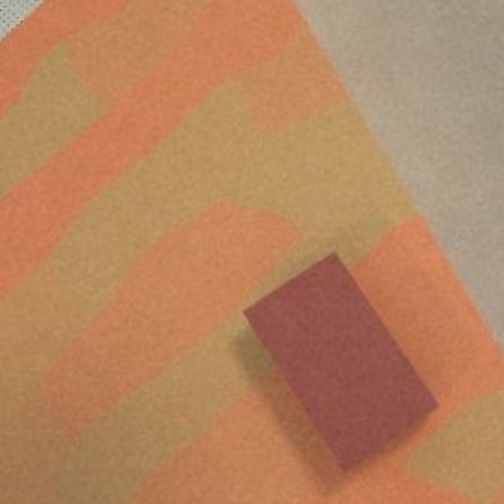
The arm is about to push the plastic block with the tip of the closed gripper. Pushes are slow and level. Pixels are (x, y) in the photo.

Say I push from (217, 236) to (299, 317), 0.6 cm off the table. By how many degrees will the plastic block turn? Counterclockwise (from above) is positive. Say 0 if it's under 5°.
0
